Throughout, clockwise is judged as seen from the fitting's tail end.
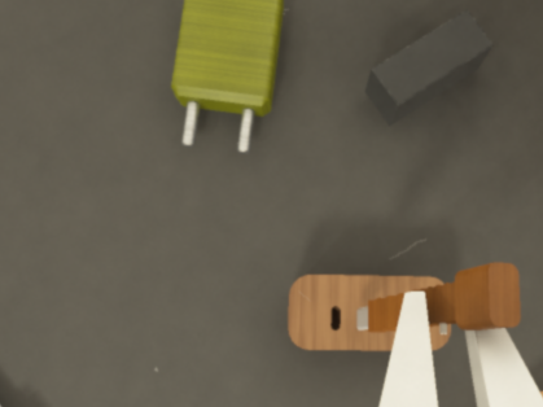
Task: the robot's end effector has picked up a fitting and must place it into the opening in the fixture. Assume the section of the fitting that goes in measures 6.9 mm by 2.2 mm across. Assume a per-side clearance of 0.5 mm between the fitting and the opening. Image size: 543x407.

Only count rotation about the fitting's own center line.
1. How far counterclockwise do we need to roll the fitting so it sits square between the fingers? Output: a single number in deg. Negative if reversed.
-0.7
